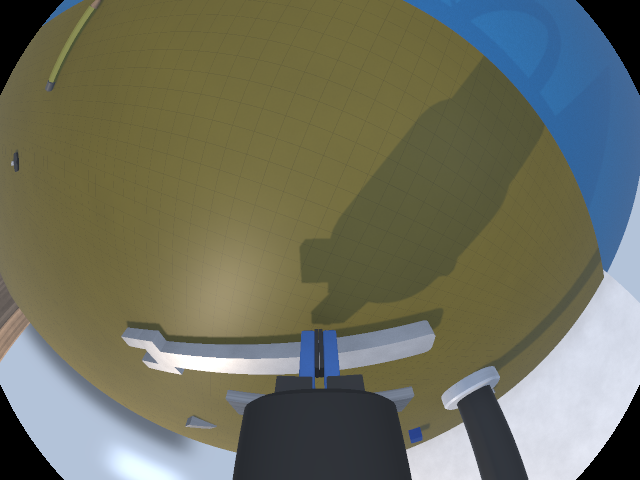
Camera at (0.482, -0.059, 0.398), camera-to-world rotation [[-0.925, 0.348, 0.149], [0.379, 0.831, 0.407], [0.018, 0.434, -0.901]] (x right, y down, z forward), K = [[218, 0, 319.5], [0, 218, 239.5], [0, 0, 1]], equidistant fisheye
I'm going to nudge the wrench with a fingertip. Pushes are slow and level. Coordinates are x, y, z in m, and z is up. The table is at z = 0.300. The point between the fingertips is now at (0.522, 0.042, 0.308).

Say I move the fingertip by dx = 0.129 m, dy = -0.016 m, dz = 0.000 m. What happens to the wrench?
It slides along with almost no turn.

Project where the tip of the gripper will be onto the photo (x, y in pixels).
(172, 346)
